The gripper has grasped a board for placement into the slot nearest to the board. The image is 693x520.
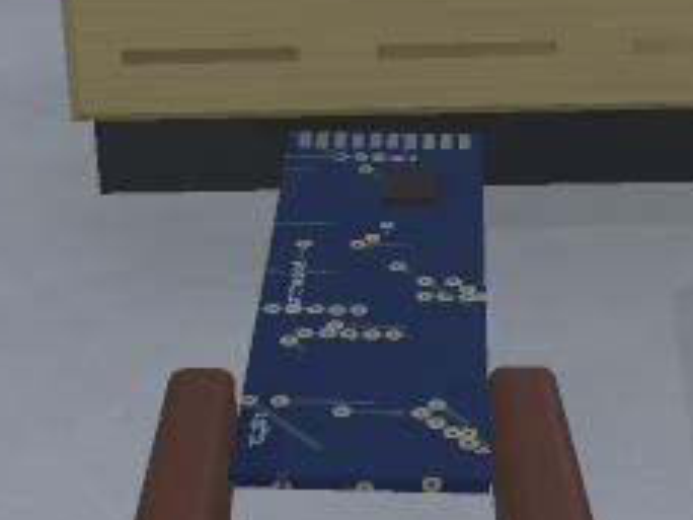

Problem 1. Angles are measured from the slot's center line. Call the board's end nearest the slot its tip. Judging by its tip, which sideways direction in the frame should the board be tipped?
Left
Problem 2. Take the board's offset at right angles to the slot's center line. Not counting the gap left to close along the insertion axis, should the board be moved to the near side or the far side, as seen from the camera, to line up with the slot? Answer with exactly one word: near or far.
near
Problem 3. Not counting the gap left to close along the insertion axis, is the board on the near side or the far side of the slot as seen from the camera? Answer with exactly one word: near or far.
far
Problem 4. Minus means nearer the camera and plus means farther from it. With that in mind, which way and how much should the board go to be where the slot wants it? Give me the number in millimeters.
-1.0 mm
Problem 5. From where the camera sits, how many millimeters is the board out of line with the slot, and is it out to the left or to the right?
10.4 mm, to the left
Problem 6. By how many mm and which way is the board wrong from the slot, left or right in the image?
10.4 mm left
